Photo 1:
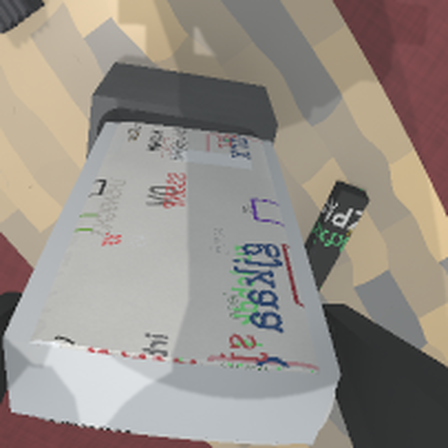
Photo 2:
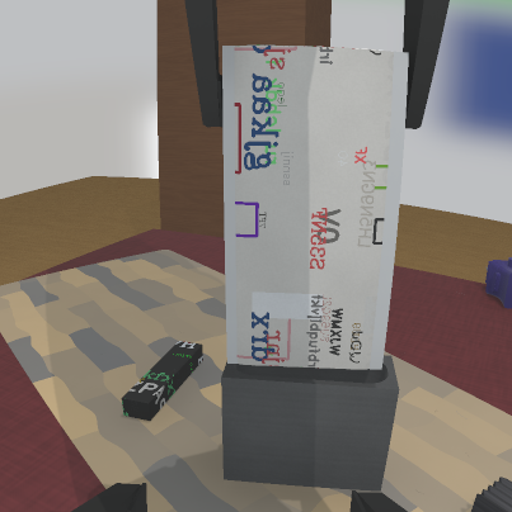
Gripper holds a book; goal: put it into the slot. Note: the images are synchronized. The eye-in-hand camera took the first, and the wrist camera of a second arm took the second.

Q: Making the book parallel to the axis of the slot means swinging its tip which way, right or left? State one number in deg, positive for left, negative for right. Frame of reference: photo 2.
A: +0.6
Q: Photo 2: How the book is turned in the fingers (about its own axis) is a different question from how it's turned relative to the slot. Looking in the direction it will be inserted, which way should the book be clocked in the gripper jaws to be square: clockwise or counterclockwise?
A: Counterclockwise
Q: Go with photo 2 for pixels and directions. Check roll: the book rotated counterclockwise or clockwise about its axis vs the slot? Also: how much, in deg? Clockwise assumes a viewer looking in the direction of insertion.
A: 2.3° counterclockwise
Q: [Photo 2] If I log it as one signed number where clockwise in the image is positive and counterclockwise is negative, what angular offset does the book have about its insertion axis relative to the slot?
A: -2.3°
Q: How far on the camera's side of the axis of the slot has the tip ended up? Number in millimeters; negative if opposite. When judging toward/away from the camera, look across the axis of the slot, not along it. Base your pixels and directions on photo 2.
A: -2.3
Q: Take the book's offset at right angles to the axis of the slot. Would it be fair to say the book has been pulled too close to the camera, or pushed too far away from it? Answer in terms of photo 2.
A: pushed
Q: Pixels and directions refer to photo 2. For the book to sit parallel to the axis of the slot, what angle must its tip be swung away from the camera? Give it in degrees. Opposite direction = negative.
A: -0.9
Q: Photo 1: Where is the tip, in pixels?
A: [187, 157]
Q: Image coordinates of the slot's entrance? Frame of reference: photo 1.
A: [179, 146]
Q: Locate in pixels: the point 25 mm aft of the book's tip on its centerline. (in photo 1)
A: [185, 185]
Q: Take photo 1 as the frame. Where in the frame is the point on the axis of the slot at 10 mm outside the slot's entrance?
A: [178, 156]
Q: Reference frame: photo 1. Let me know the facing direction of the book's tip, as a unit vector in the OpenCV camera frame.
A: [0.03, -0.41, 0.91]
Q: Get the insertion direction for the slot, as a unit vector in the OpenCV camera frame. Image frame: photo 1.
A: [0.05, -0.42, 0.91]
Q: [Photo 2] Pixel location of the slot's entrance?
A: [311, 365]
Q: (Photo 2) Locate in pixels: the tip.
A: [303, 354]
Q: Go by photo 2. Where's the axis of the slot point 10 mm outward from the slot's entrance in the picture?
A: [312, 344]
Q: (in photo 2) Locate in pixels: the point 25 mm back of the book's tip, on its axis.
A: [306, 298]
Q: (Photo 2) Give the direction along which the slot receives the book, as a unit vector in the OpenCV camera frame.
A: [-0.02, 0.88, 0.48]
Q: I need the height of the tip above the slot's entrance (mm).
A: 3.8
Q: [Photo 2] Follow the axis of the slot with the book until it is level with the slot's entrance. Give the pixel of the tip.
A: [303, 362]
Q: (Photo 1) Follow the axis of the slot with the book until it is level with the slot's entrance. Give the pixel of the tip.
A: [187, 153]
